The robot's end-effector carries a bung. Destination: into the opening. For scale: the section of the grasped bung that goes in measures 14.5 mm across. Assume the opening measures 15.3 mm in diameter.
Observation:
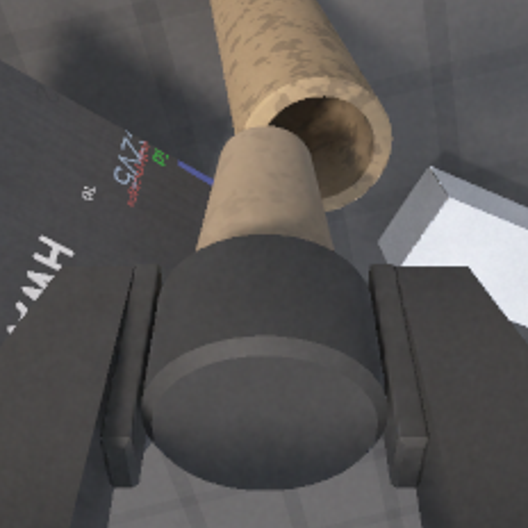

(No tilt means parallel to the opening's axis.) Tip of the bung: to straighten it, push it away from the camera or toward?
Away
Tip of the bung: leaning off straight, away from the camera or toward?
Toward
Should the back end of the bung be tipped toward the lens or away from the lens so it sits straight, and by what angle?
Toward the lens, 5.1°
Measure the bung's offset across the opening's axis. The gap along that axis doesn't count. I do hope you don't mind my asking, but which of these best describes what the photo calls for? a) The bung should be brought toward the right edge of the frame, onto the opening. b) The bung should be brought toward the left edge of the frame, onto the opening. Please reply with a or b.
a
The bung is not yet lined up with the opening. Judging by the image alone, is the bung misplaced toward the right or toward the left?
Toward the left
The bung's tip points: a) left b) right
b
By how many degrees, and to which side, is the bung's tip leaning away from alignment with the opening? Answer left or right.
8.8 degrees, right
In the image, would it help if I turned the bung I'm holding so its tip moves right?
No
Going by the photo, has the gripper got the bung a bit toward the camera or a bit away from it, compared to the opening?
A bit toward the camera, 3.5 mm.
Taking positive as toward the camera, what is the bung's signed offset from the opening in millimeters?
+3.5 mm
